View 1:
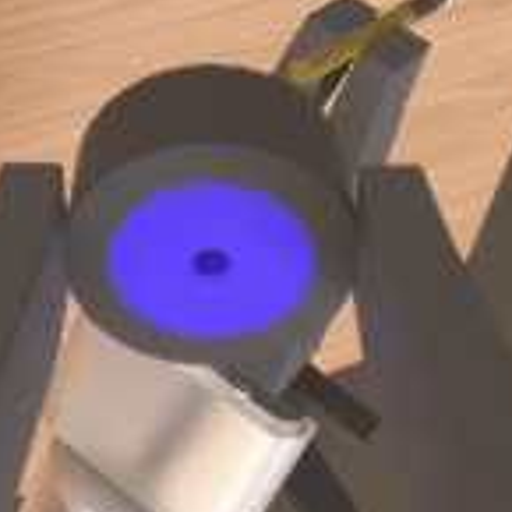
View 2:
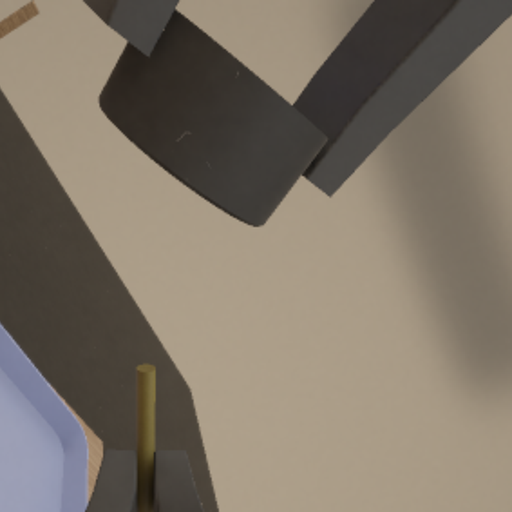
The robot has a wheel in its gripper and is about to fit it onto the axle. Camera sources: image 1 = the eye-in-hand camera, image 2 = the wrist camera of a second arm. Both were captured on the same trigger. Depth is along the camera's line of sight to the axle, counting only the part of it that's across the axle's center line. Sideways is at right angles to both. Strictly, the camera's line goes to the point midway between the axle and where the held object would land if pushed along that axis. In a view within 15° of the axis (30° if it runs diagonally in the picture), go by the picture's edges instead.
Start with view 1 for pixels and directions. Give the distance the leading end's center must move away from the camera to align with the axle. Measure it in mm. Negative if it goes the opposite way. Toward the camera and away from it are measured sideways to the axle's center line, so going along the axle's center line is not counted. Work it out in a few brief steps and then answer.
View 1: leading end at (211,175), axle at (300,72)
View 2: leading end at (183,165), axle at (146,368)
Let g be the gap along the axis, d the offset away from view 1's camera, and s the offset downward in view 1
s ≈ 7.7 mm
In view 1 it looks 21.3 mm out along the axis: 0.47 g + 0.88 d - 0.03 s = 21.3
In view 2 it looks 45.1 mm out along the axis: 0.91 g - 0.36 d - 0.19 s = 45.1
Solving: g = 50.2 mm, d = -2.4 mm
Answer: 2.4
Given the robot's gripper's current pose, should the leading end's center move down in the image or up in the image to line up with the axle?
up
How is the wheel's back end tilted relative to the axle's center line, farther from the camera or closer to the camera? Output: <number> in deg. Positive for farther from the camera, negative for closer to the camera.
-13
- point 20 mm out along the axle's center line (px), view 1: (257,97)
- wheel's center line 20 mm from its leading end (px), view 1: (210,255)
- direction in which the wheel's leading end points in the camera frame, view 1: [0.00, -0.58, 0.81]
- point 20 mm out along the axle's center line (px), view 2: (146,295)
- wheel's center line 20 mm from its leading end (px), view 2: (238,77)
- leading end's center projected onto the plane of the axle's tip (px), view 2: (175,370)
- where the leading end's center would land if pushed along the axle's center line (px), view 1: (329,99)
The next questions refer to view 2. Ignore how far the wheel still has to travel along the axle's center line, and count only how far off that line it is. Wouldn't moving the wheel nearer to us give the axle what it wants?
No
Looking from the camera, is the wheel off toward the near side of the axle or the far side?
Near side
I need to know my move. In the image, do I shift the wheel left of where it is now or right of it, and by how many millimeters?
Left of it, 7.9 mm
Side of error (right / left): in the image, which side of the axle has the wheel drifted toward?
Right
